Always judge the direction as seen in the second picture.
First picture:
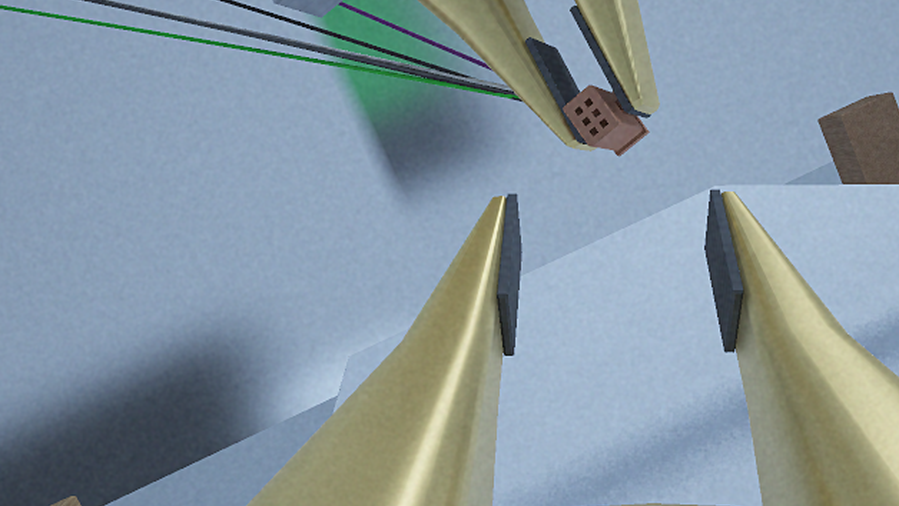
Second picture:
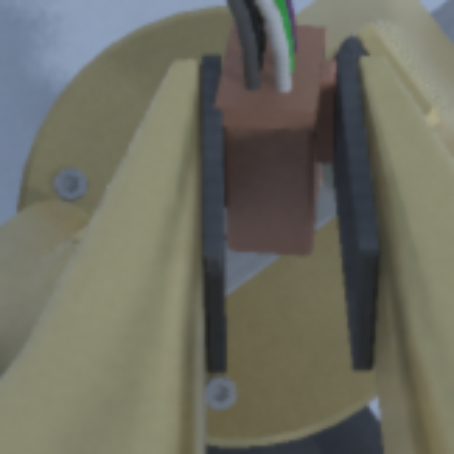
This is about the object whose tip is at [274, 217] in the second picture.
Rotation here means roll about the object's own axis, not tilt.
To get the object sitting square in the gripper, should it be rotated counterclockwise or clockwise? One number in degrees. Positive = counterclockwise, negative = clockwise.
+8
